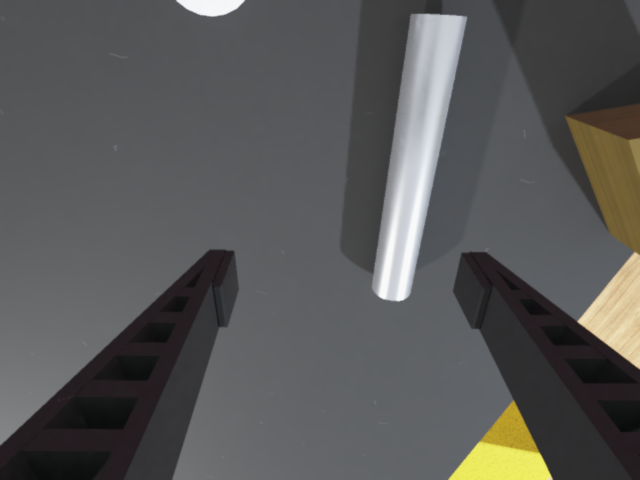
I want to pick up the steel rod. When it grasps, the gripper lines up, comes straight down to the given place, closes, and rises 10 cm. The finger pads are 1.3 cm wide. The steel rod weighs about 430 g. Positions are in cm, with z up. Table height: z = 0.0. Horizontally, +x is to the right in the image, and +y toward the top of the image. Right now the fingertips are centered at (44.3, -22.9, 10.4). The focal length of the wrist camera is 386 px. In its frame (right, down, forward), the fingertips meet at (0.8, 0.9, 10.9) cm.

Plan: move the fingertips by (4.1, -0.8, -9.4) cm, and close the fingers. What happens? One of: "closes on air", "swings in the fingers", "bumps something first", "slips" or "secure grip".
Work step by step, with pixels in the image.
Open fingertips: (354, 178) and (477, 179)
Their height above the table: 1.0 cm
Way in: clear.
The fingers overlap it by 1.3 cm from their tips.
Width at the pads: 2.2 cm
Once gripped, the pads press on it head-on.
Weight: about 430 g
Center of mass: (410, 176), 0.2 cm horizontally from the middle of where it's gripped
The pads can hold that.
Answer: secure grip

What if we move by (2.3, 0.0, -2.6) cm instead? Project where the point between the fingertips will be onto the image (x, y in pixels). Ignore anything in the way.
(408, 228)

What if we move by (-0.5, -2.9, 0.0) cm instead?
(328, 346)

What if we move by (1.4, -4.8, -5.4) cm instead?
(367, 291)
